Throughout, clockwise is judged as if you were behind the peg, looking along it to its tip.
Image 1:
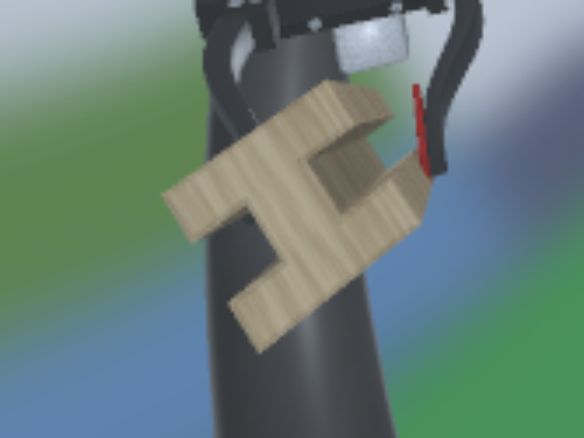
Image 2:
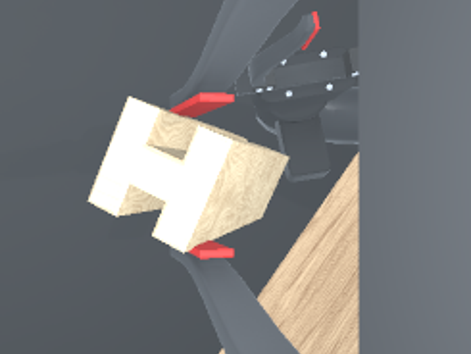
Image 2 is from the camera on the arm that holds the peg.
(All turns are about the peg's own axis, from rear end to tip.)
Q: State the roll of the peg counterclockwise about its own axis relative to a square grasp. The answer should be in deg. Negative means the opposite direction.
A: -24
